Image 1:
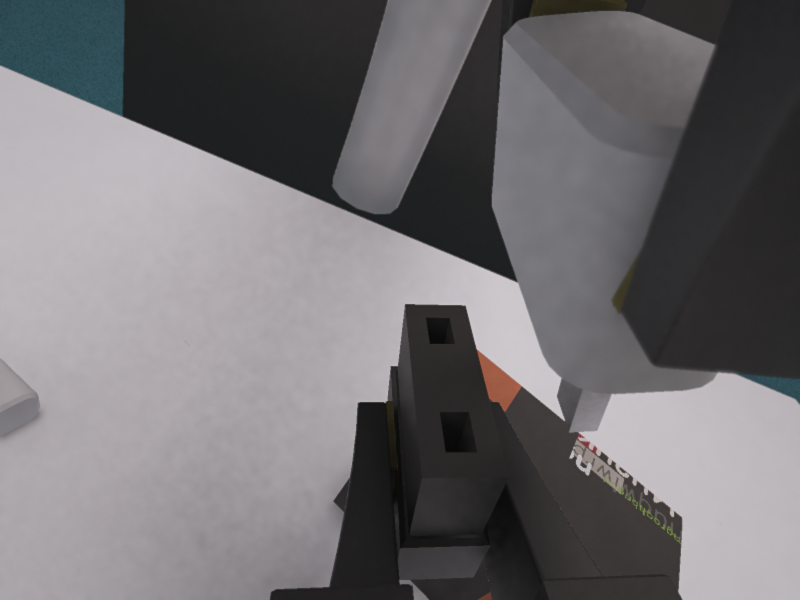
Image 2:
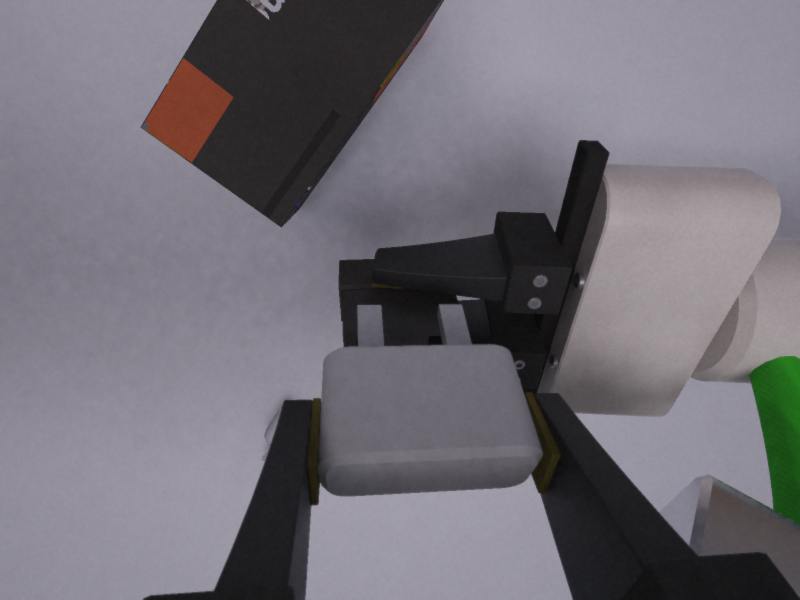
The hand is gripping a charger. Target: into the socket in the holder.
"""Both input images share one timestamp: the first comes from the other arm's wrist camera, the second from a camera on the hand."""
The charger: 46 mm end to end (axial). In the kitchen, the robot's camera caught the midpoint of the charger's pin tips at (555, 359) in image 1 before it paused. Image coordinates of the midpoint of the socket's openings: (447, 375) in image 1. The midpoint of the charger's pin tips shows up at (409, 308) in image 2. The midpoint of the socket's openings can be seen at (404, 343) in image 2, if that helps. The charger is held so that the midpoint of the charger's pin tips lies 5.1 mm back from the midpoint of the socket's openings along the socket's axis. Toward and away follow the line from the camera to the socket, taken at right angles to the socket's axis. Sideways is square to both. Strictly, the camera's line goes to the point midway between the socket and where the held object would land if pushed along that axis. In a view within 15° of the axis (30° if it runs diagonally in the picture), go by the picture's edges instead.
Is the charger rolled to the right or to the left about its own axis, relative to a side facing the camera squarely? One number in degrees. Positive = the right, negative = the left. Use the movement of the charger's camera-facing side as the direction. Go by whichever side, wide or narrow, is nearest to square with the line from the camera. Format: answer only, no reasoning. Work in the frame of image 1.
25
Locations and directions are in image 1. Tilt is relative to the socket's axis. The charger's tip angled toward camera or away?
away
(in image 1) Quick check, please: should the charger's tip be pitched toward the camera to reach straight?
Yes
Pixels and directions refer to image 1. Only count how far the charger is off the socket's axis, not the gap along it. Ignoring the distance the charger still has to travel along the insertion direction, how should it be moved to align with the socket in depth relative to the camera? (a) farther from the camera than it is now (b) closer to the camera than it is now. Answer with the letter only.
b
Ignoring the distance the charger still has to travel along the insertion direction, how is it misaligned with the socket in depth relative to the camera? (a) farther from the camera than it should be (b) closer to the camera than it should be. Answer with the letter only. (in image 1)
a
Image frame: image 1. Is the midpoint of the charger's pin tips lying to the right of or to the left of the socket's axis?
Right
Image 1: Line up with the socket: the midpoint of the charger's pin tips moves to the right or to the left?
Left
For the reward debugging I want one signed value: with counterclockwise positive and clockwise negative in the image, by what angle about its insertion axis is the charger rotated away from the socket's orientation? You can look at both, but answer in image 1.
-3°
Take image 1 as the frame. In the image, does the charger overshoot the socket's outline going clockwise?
Yes.
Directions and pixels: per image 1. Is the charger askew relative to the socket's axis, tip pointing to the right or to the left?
Right
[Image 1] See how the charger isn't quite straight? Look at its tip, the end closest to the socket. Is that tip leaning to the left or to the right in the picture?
Right
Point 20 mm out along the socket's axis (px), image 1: (468, 285)
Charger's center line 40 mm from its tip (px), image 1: (613, 114)
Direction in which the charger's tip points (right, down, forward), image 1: [0.07, 0.75, 0.66]
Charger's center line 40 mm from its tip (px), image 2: (427, 447)
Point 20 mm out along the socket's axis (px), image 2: (411, 393)
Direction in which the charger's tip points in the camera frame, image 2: [-0.08, -0.71, 0.70]
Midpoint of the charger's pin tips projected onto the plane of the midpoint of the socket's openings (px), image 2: (407, 297)
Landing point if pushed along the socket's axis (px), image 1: (546, 378)
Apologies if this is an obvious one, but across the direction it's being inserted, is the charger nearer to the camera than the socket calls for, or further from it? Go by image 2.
nearer
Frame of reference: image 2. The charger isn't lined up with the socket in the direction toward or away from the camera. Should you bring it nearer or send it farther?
Farther
